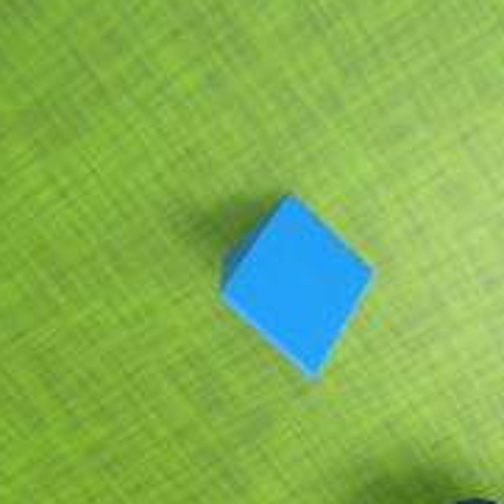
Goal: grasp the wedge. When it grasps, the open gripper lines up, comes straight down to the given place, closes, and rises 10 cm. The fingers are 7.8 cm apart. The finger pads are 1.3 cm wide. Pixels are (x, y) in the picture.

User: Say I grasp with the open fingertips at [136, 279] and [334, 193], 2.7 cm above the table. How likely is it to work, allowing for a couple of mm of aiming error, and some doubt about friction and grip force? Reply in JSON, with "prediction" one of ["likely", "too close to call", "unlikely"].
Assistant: {"prediction": "unlikely"}
